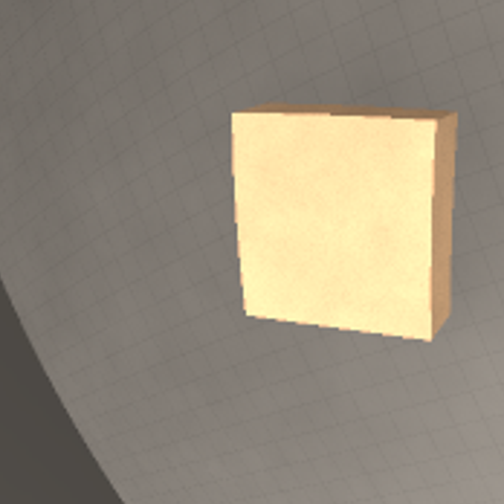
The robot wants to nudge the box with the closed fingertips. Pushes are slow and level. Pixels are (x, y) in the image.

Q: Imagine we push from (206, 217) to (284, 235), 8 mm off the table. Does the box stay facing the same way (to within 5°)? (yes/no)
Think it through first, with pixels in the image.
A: In the image, it goes mostly right.
The center of mass is at (341, 216). Projected to the push's height, it's at (345, 213).
The push's line passes below the center of mass.
Pushing right, below the center of mass, turns it counterclockwise.
Answer: no
